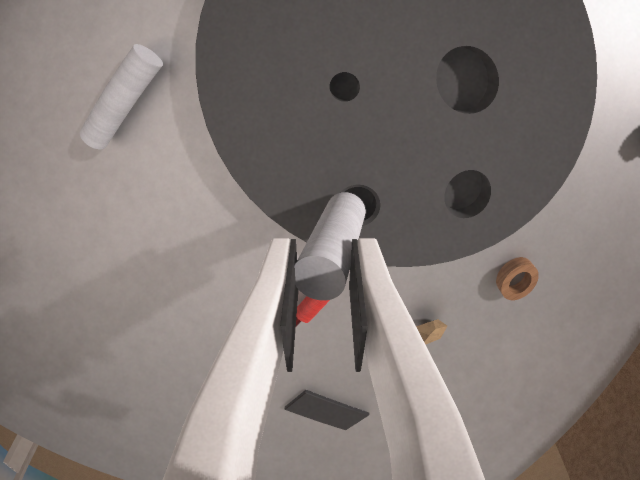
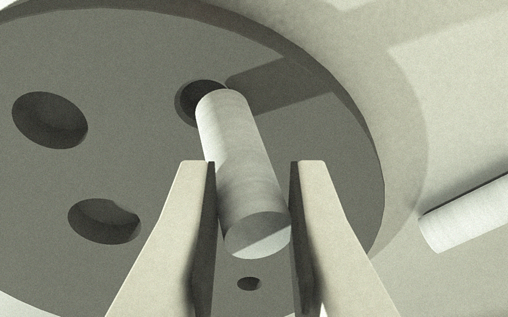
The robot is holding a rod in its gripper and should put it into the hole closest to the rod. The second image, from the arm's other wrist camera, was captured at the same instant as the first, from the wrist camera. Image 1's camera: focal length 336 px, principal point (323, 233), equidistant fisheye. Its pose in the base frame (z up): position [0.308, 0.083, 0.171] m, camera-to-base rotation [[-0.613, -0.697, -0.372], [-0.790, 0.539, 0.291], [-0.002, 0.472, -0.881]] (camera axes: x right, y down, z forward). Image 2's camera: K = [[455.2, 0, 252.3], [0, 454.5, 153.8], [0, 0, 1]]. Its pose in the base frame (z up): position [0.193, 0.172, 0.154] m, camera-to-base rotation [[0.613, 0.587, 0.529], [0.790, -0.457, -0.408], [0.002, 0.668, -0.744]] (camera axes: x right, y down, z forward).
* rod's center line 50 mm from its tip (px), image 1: (318, 278)
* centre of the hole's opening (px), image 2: (206, 105)
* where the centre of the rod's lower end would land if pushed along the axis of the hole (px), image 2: (222, 104)
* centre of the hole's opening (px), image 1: (357, 206)
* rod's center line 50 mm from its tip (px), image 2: (259, 235)
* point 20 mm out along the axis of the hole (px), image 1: (362, 226)
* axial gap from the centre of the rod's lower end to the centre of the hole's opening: 3.9 mm

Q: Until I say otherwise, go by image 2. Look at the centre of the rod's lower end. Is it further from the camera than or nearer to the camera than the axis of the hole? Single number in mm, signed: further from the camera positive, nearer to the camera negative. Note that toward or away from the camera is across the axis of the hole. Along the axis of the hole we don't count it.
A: -1.0

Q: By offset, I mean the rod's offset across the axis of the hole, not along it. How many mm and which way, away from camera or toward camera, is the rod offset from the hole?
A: 1.0 mm toward the camera.
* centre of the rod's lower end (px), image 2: (222, 111)
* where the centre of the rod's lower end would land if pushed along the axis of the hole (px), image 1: (345, 206)
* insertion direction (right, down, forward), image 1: [0.00, -0.47, 0.88]

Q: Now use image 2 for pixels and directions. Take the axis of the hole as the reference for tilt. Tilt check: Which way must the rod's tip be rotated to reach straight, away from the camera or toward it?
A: The tip must be rotated 3° toward the camera.

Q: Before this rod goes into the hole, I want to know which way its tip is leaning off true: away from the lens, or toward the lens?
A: Away from the lens

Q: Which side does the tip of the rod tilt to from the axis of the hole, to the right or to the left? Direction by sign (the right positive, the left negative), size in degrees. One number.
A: -12
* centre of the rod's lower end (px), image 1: (346, 210)
